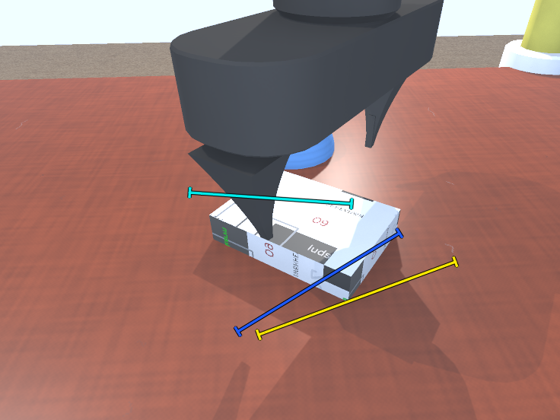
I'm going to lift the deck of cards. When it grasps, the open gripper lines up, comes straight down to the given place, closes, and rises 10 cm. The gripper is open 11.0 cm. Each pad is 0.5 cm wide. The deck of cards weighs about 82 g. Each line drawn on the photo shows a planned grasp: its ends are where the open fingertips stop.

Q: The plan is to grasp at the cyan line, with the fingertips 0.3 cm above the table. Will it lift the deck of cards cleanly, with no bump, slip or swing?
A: No
